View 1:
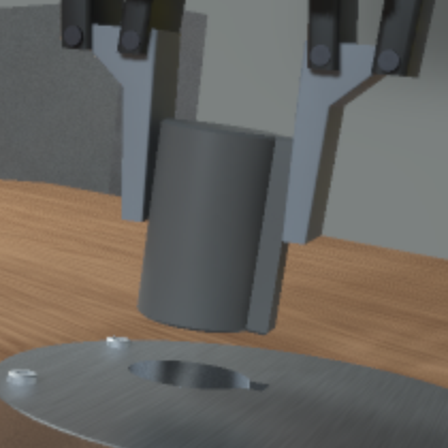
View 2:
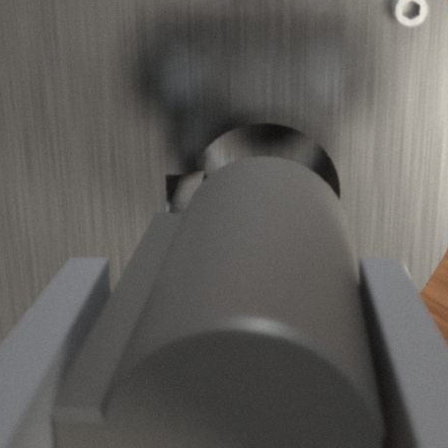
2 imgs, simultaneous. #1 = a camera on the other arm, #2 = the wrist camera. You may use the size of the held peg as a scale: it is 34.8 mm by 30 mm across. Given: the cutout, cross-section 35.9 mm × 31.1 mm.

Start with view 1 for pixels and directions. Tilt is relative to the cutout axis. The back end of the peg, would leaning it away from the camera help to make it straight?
Yes

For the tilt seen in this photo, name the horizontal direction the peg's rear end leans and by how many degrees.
Right, 1.8°

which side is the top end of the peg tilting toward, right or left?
right

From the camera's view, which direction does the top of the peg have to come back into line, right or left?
Left
